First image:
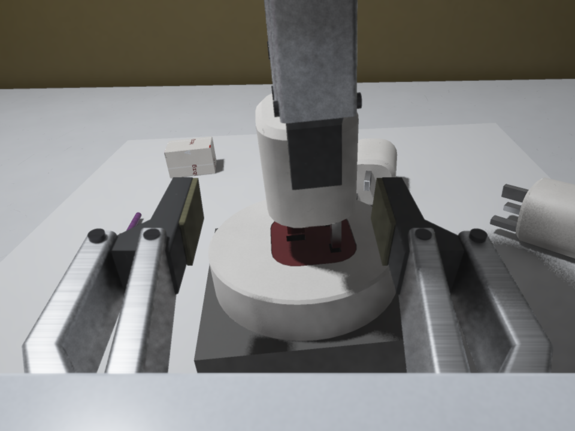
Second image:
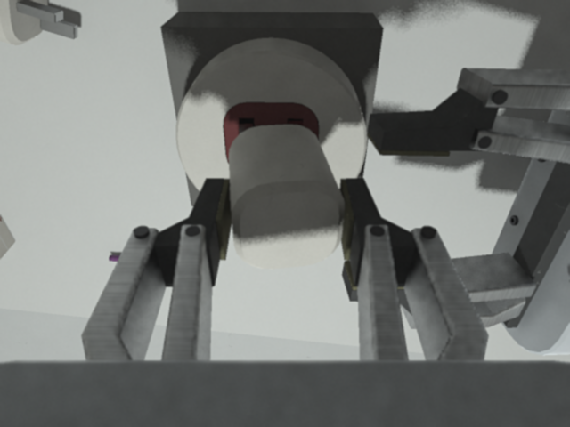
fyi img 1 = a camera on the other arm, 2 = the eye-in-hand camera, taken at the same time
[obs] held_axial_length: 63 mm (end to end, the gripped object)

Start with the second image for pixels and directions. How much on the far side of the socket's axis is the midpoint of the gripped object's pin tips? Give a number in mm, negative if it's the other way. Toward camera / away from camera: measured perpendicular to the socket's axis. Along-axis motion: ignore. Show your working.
The second image: leading end at (270, 145), socket at (271, 142)
The first image: leading end at (311, 229), socket at (311, 236)
Let g be the gap along the axis, d the offset away from the second image's camera, and s the offset to the right in the second image
s ≈ 0.0 mm
In the second image it looks 1.4 mm out along the axis: 0.46 g + 0.89 d = 1.4
In the first image it looks 3.1 mm out along the axis: 0.83 g + 0.03 d - 0.56 s = 3.1
Solving: g = 3.7 mm, d = -0.4 mm
Answer: -0.4
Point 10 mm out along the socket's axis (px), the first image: (310, 218)
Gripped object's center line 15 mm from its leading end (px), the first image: (310, 204)
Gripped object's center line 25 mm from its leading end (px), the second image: (277, 173)
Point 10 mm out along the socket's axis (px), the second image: (269, 152)
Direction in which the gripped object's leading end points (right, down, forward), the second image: [-0.13, -0.60, 0.79]
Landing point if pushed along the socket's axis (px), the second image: (271, 141)
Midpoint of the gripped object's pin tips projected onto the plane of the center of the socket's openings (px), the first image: (312, 236)
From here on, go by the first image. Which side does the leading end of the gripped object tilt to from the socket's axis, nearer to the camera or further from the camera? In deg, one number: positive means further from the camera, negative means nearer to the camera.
+9
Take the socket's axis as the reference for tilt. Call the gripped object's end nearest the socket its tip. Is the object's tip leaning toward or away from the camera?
It's leaning away from the camera.
